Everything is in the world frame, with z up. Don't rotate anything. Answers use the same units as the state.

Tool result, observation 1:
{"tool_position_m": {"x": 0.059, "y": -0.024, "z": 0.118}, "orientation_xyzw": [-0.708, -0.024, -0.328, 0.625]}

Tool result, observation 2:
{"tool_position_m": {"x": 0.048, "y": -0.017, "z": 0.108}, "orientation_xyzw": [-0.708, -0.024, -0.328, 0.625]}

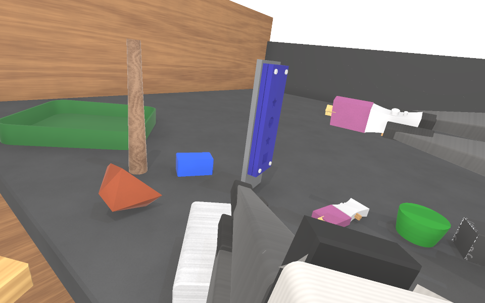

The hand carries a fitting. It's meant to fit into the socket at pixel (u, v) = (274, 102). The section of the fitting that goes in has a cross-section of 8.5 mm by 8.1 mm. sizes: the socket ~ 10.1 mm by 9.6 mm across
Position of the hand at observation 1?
{"x": 0.059, "y": -0.024, "z": 0.118}
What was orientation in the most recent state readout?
[-0.708, -0.024, -0.328, 0.625]
